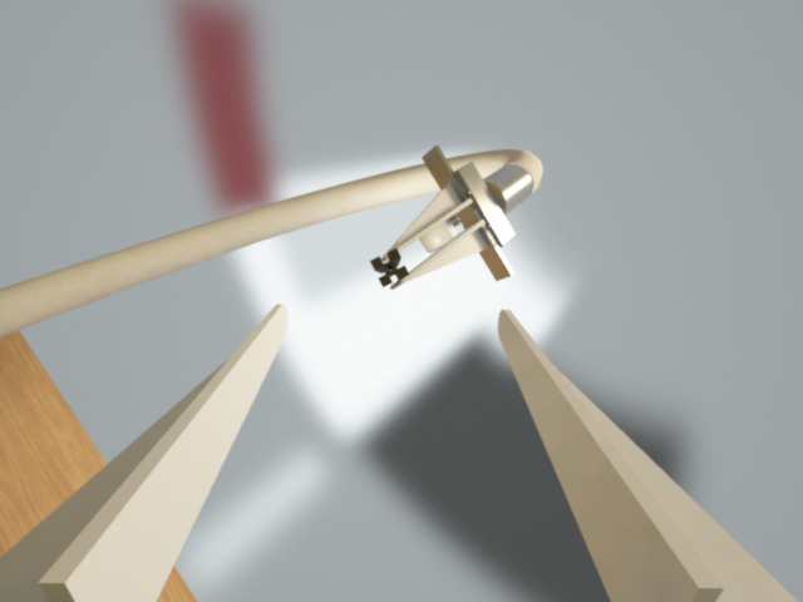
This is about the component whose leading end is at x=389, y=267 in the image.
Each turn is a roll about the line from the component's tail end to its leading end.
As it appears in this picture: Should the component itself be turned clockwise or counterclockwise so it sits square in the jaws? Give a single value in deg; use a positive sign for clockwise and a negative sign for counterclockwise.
-7
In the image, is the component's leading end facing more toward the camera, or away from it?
toward
